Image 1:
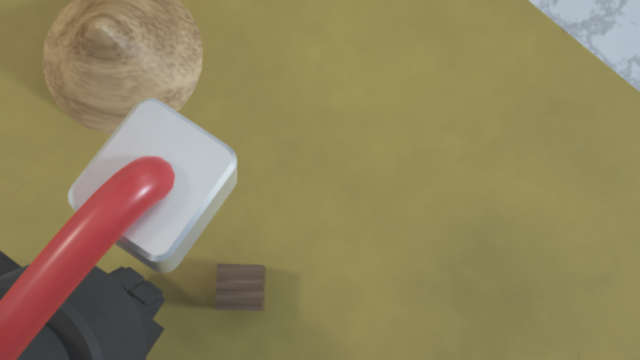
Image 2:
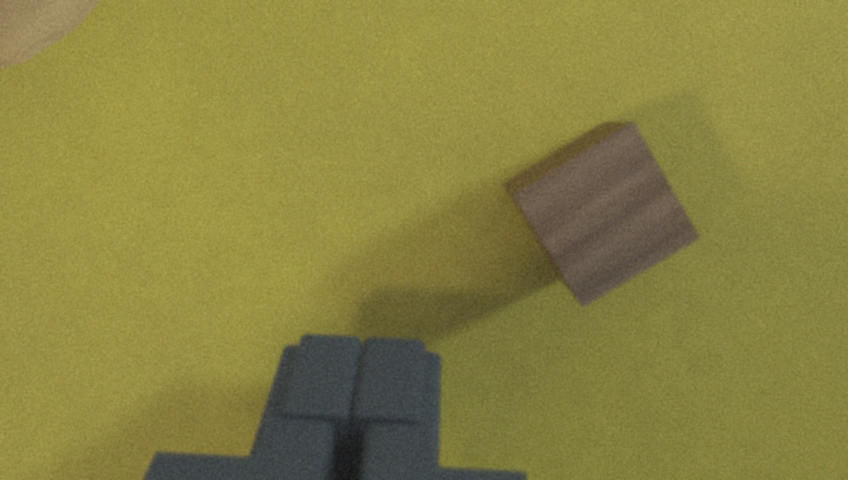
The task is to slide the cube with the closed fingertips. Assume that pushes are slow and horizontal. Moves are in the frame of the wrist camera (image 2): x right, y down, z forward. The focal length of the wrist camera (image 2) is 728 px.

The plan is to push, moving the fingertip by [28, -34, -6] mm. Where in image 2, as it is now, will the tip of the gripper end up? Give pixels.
[537, 184]

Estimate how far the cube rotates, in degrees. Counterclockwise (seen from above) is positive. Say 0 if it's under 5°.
-35

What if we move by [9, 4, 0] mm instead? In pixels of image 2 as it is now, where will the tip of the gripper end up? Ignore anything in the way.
[415, 411]
